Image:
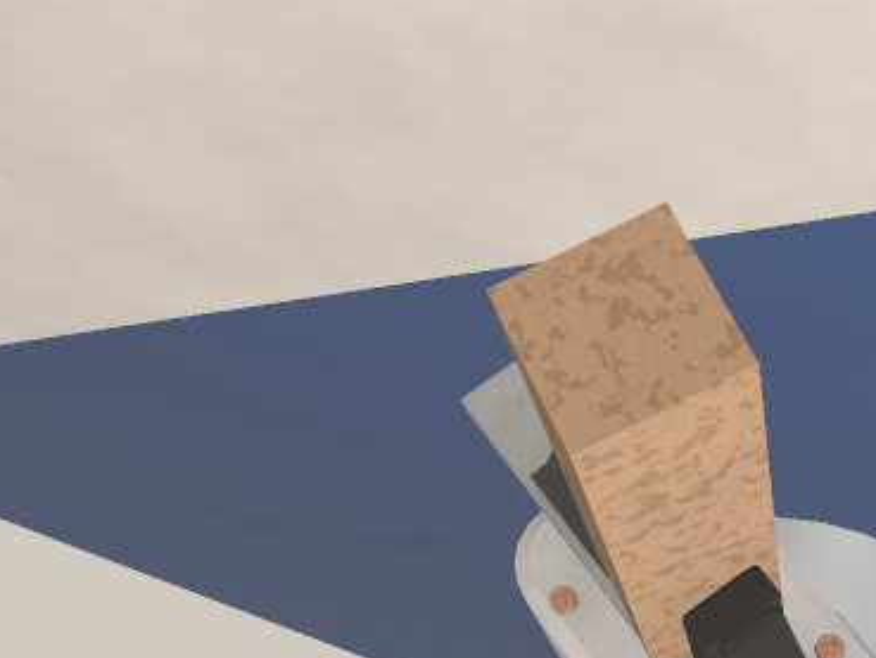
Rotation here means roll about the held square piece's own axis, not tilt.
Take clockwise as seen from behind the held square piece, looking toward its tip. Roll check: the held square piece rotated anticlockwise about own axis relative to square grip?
Yes
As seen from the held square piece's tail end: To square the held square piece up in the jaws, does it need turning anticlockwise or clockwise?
Clockwise
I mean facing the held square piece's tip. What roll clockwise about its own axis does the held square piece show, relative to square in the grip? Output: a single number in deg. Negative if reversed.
10
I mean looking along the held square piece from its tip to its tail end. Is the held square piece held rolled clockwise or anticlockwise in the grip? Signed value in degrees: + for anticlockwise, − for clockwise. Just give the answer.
-10
